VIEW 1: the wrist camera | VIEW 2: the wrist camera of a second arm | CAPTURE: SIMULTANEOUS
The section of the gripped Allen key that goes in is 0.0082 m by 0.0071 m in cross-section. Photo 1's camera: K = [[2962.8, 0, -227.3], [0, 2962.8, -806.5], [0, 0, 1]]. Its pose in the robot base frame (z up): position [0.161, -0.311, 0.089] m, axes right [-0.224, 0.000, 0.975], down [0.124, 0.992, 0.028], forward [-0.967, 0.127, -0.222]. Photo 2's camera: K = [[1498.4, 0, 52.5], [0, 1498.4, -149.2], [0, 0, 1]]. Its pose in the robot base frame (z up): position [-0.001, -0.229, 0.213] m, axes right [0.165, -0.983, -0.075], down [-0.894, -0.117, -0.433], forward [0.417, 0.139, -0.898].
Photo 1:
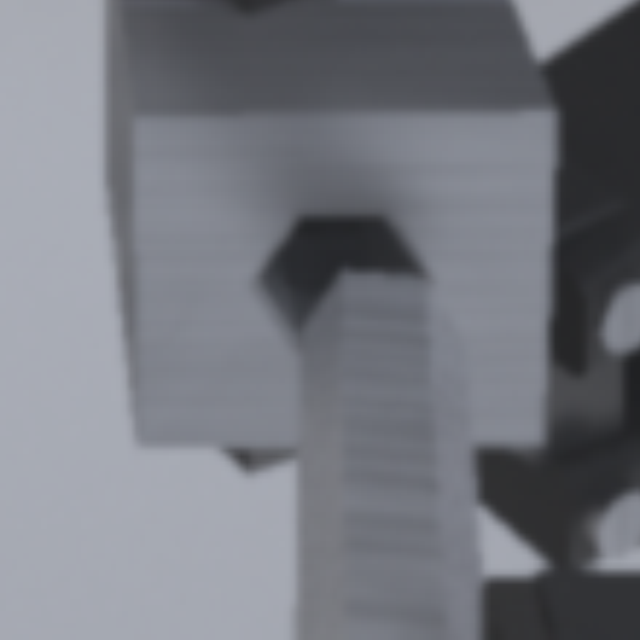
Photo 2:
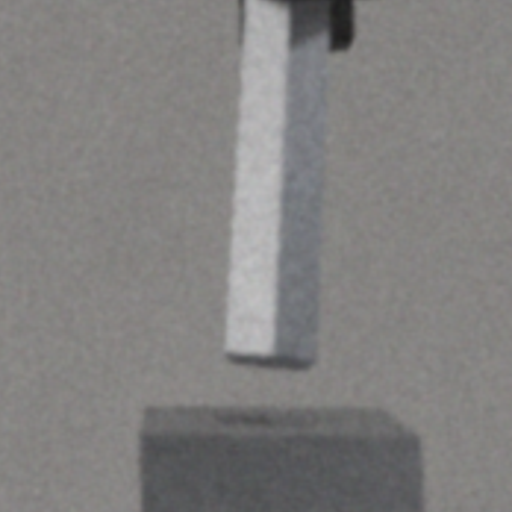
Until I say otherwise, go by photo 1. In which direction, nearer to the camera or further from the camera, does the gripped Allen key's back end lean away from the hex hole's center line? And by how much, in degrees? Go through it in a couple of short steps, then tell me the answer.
Tip at (382, 333)
20 mm back along its center line: (389, 582)
If it were straight, that would be at (453, 622)
The difference has a component of 46.0 px nearer to the camera
At about 18.79 px/mm, that's 46.0 / 18.79 = 2.4 mm
Its back end leans asin(2.4 / 20) = 7° that way, so its tip points further from the camera
Answer: 7 degrees nearer
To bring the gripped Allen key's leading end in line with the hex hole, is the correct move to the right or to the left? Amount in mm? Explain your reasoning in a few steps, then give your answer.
Tip at (382, 333), hex hole at (341, 283)
Gap along the axis ≈ 4.2 mm
Pushed straight in, it lands at (369, 282)
Its miss has a component of 27.1 px to the right
Scale that way ≈ 19.21 px/mm
Offset = 27.1 / 19.21 = 1.4 mm
Answer: 1.4 mm left
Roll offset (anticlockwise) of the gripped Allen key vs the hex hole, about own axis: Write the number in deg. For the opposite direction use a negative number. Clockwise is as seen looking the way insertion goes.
-1
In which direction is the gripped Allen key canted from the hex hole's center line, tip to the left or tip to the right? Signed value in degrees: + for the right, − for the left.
7
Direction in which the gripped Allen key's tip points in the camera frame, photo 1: [0.18, -0.18, 0.97]
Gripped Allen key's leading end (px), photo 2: (269, 365)
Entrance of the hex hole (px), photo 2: (269, 419)
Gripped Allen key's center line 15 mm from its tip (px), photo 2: (278, 176)
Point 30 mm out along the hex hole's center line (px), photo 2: (256, 42)
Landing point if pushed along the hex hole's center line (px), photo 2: (271, 421)
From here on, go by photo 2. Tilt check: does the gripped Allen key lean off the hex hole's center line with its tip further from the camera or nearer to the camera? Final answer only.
Nearer
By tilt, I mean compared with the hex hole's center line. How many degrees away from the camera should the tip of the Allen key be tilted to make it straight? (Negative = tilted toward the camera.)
8°
